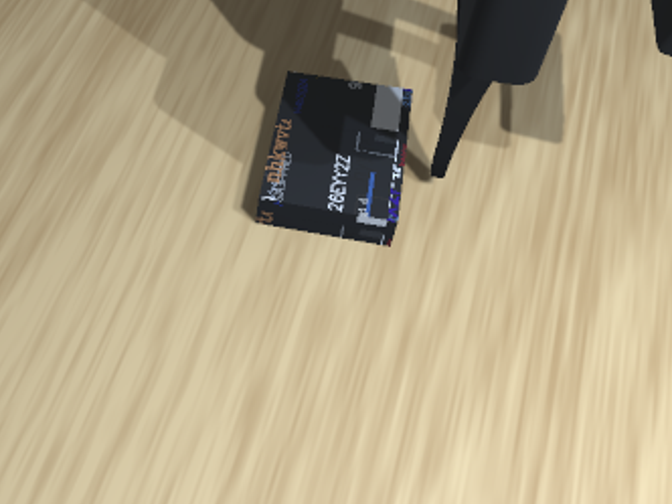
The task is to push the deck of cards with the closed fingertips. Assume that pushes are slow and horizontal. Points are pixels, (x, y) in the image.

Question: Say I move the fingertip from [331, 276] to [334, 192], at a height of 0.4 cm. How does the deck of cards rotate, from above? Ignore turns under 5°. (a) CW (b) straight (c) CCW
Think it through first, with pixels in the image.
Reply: In the image, it goes mostly up.
The center of mass is at [336, 154]. Projected to the push's height, it's at [334, 161].
The push's line passes through the center of mass.
Pushing up, through the center of mass, slides it with almost no turn.
Answer: b
